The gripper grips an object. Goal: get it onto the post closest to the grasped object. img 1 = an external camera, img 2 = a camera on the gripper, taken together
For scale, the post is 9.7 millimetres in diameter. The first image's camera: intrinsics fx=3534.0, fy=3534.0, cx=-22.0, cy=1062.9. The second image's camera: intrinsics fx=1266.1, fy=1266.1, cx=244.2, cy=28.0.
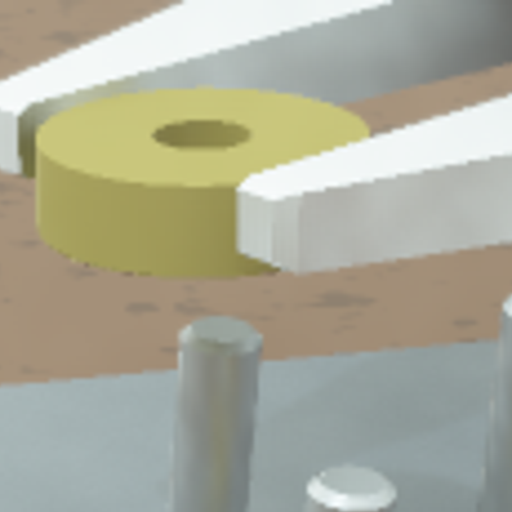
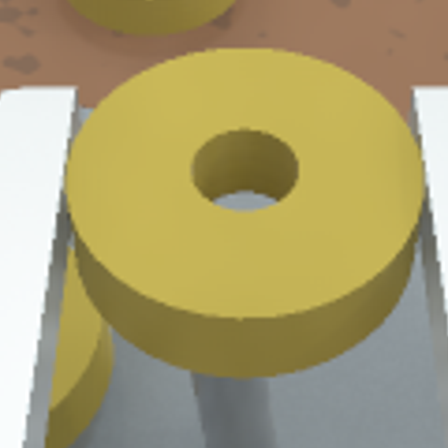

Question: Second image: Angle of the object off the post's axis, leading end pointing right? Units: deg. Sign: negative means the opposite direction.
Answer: -5.2

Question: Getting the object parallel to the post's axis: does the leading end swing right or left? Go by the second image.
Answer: right

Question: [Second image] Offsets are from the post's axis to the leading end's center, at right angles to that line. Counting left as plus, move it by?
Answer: 4.6 mm

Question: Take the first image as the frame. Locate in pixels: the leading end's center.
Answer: [201, 225]

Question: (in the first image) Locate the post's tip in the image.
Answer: [222, 329]

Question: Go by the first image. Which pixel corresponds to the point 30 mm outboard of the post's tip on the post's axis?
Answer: [242, 79]

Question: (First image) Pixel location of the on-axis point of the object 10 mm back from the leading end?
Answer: [202, 140]

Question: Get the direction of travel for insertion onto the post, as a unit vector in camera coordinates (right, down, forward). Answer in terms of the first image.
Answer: [-0.04, 0.82, 0.58]

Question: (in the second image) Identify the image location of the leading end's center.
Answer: [244, 231]

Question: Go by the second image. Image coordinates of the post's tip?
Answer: [215, 296]

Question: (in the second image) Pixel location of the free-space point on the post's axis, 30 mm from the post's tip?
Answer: [184, 122]

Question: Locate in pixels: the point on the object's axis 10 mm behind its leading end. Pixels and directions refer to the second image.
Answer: [244, 172]

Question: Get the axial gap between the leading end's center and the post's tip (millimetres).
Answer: 11.3

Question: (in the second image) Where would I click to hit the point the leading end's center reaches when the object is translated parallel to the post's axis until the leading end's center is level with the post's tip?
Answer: [253, 291]

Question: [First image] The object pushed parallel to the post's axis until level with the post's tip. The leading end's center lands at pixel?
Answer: [194, 316]

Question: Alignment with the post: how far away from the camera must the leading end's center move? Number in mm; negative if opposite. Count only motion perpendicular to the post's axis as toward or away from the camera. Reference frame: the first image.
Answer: -3.1

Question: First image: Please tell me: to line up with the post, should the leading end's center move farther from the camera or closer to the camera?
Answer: closer
